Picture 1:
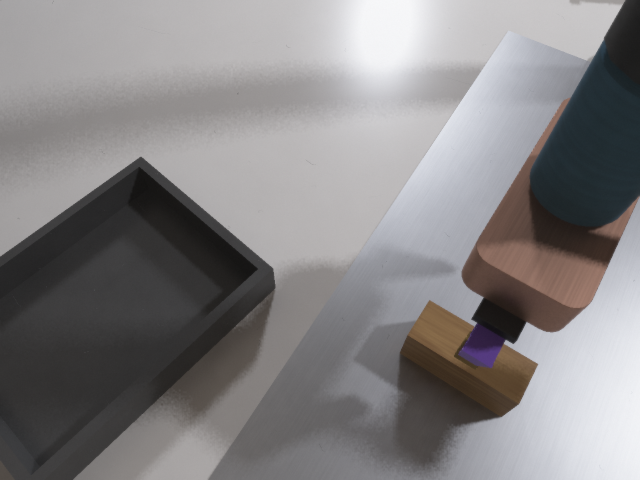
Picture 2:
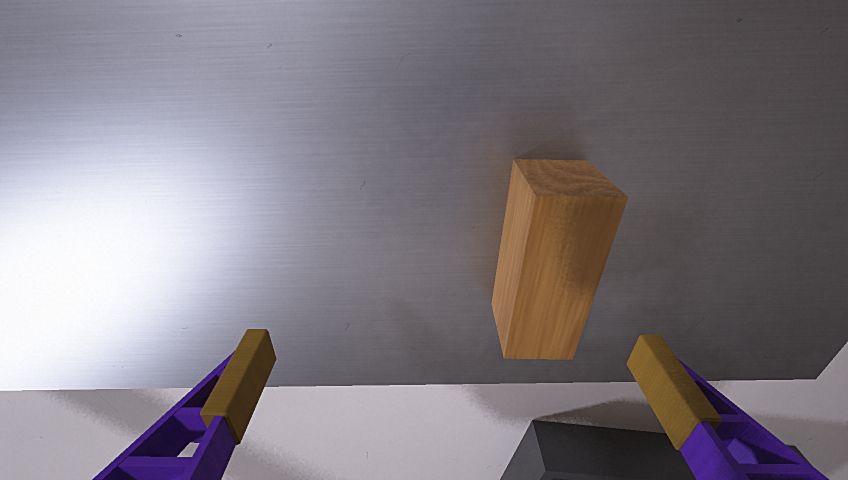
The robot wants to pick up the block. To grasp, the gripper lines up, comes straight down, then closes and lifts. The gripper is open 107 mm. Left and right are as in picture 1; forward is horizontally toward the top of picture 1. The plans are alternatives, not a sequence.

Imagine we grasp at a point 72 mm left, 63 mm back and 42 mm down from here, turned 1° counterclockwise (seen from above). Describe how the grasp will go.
A finger hits the block on the way in.

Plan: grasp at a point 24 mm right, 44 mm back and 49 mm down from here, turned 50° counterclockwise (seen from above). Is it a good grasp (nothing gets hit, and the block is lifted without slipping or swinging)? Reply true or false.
false

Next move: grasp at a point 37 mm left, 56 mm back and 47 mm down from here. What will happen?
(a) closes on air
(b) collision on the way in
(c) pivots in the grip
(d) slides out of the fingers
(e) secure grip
e
